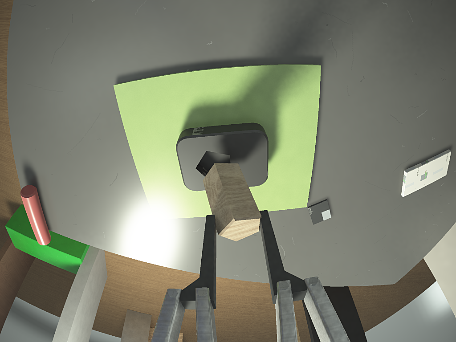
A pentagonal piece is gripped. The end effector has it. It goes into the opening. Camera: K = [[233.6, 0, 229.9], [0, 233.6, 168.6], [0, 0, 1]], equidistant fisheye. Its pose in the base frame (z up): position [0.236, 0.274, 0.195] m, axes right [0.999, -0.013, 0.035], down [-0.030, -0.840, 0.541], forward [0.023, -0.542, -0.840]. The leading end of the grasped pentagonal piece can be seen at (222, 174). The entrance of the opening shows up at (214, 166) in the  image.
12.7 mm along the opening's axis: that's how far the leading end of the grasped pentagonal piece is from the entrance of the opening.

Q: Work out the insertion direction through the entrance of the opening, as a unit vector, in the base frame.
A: [0.00, 0.00, -1.00]

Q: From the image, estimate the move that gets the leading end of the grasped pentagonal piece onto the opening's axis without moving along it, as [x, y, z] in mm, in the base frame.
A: [-6.1, -0.4, 0.0]

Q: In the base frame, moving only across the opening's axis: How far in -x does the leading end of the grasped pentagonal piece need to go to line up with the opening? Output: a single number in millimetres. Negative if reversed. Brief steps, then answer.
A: Move right ≈ -6.1 mm, along [1.00, -0.05, 0.00]
Move away from the camera ≈ 0.7 mm, along [-0.05, -1.00, 0.00]
x: -6.1 × 1.0 + 0.7 × -0.05 = -6.1 mm
Answer: 6.1

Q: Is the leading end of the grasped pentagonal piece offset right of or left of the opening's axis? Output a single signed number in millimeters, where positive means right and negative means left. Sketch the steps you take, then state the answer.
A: Tip at (222, 174), opening at (214, 166)
Gap along the axis ≈ 12.7 mm
Pushed straight in, it lands at (222, 166)
Its miss has a component of 7.3 px right
Scale that way ≈ 1.2 px/mm
Offset = 7.3 / 1.2 = 6.1 mm
Answer: 6.1

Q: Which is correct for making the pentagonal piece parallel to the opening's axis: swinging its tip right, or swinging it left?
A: Right

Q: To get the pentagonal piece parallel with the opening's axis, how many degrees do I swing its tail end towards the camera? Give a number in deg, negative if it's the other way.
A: 11

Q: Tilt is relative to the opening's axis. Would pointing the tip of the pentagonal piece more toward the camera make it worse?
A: Yes

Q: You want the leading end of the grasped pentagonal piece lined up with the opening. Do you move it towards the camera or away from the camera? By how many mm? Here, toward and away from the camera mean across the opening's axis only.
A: Away, 0.7 mm

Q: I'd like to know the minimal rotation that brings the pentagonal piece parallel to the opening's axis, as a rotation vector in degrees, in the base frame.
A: [-12, -14, 0]

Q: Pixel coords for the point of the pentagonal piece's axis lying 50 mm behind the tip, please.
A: (241, 227)
